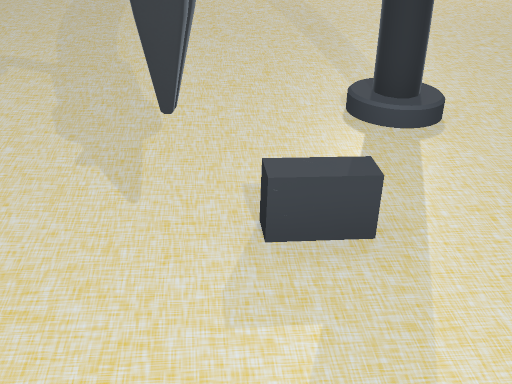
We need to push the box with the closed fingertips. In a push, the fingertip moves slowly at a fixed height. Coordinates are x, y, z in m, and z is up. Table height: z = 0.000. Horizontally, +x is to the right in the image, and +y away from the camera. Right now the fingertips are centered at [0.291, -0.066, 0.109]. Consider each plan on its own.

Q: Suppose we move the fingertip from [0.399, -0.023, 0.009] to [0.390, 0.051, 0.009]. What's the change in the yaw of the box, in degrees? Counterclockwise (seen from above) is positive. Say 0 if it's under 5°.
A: 54

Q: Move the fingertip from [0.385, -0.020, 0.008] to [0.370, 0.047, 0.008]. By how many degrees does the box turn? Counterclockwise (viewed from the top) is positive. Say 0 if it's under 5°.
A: 55

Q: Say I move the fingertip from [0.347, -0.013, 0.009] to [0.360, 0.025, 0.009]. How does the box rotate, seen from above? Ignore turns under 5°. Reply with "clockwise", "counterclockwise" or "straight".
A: clockwise
